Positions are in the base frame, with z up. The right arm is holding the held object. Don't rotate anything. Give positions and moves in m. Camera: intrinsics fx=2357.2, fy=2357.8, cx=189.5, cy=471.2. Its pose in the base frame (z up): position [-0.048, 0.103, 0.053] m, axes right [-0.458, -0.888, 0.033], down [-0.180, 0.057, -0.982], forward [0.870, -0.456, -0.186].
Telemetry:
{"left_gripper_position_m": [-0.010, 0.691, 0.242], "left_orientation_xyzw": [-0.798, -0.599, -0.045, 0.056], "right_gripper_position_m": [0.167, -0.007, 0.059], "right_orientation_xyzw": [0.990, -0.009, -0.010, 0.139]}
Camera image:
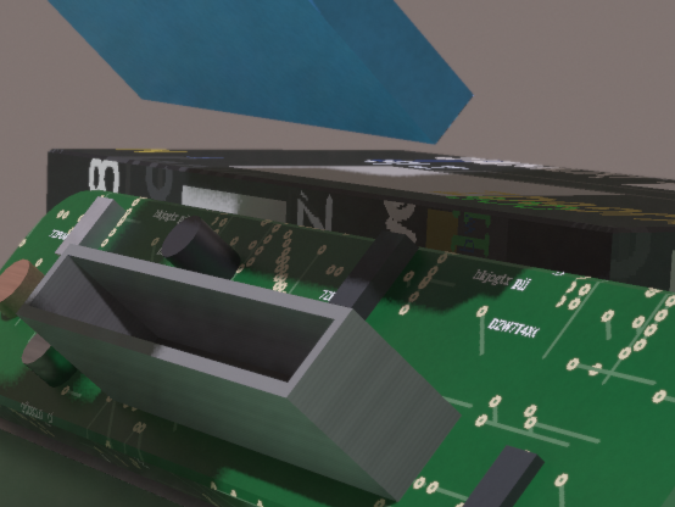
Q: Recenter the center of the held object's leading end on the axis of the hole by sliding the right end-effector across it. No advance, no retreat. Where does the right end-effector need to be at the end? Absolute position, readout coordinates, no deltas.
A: [0.165, 0.010, 0.039]
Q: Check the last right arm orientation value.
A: [0.990, -0.009, -0.010, 0.139]
